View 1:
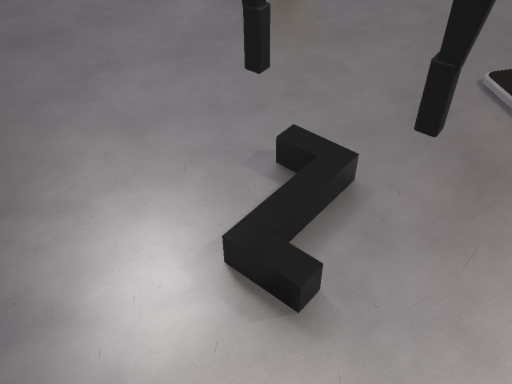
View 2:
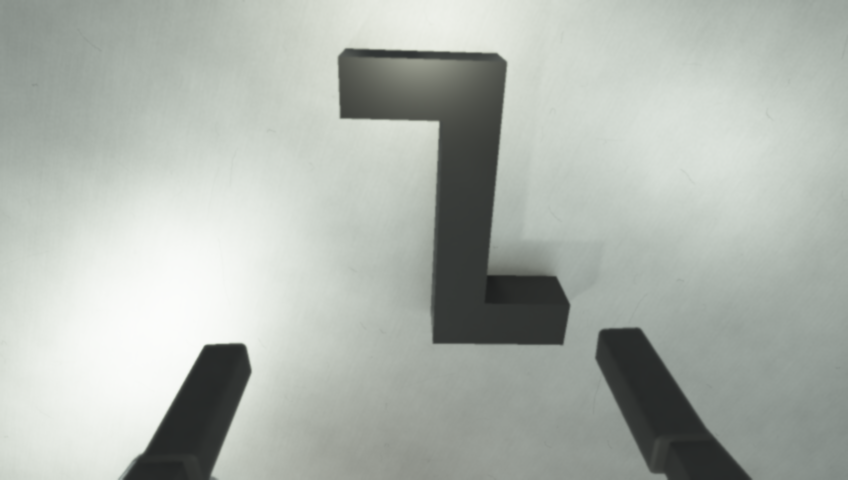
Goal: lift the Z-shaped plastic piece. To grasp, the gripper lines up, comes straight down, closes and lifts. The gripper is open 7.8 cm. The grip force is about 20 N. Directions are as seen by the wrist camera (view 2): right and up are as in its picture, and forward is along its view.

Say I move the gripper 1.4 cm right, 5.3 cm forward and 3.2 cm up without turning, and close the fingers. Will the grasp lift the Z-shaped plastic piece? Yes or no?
No
